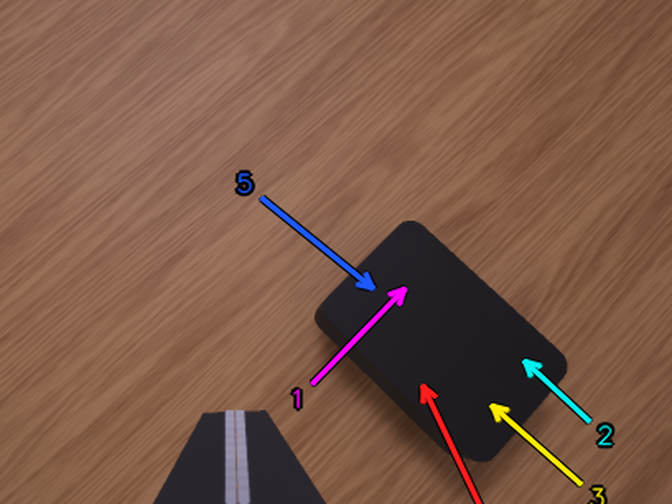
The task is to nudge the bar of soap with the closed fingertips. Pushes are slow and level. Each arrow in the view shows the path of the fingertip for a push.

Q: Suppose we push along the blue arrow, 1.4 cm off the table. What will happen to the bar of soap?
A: It slides along with almost no turn.
